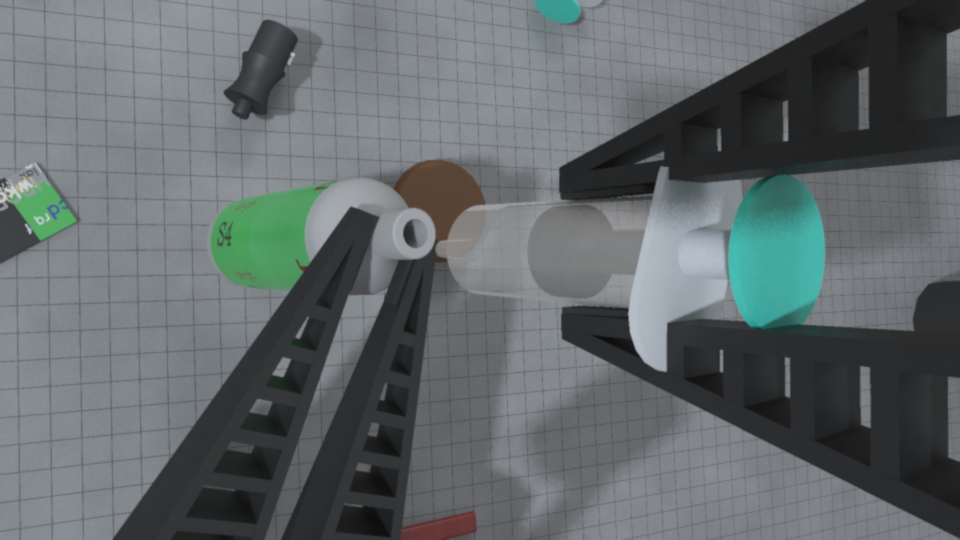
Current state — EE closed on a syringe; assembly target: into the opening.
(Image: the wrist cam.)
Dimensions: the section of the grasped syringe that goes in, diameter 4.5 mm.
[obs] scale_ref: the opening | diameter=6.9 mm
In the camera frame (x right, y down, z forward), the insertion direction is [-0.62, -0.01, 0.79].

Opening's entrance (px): [415, 233]
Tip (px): [442, 248]
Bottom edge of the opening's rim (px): [416, 248]
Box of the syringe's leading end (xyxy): [435, 240, 448, 257]
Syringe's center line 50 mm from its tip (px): [611, 252]
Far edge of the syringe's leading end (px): [448, 248]
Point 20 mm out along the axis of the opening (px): [467, 230]
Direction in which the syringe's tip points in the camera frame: [-0.62, -0.03, 0.78]
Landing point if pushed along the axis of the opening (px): [416, 249]
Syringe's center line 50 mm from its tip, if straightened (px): [611, 244]
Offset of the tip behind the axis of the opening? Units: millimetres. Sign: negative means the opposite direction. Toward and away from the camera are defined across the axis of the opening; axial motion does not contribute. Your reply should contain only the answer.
0.0
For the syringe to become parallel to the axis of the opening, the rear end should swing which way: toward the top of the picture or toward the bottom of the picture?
Up
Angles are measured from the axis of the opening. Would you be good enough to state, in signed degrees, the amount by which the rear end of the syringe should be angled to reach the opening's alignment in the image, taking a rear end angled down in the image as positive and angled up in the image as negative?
-2°
